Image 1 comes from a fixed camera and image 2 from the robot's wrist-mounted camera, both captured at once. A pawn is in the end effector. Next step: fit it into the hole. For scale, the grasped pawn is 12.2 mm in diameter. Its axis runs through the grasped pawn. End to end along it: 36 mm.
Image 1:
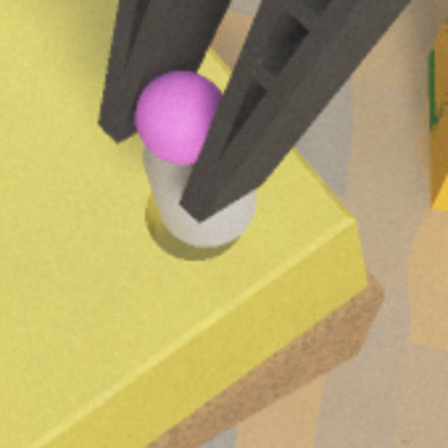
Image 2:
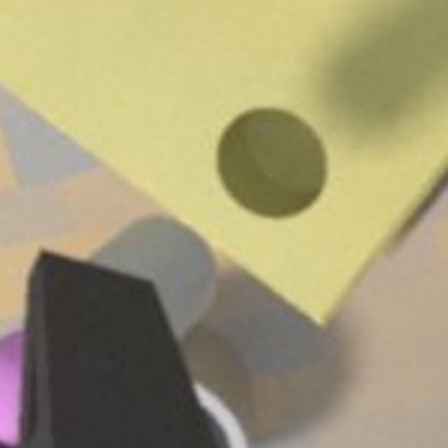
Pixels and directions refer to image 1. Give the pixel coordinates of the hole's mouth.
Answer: (195, 213)
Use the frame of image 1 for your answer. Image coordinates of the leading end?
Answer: (207, 201)
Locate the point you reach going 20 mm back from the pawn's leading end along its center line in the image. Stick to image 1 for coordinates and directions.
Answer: (191, 147)
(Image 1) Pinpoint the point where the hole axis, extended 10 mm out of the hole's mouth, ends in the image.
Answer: (188, 188)
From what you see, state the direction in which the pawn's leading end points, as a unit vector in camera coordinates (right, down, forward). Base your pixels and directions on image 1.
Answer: [0.27, 0.40, 0.87]
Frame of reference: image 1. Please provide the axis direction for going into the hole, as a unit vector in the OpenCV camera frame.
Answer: [0.27, 0.40, 0.87]
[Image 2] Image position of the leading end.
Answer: (165, 269)
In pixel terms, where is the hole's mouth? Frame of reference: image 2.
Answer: (270, 163)
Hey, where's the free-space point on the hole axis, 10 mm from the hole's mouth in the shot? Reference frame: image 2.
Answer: (240, 191)
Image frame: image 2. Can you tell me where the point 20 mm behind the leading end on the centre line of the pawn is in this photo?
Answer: (84, 343)
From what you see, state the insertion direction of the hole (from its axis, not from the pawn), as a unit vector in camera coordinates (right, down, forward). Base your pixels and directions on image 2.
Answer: [0.46, -0.39, 0.80]
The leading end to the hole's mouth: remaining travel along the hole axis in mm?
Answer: 22 mm
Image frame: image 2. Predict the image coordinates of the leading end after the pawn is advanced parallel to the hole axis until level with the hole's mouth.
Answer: (236, 203)
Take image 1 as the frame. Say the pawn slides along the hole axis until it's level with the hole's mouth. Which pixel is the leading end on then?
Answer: (222, 254)
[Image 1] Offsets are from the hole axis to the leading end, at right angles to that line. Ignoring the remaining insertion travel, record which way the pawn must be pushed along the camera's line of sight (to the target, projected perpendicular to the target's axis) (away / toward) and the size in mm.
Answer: Away, 6 mm
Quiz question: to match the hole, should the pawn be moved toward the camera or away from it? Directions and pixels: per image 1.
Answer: Away from it
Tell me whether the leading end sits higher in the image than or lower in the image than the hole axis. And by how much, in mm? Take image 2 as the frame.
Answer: lower, 6 mm
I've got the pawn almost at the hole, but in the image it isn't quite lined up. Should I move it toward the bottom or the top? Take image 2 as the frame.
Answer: top
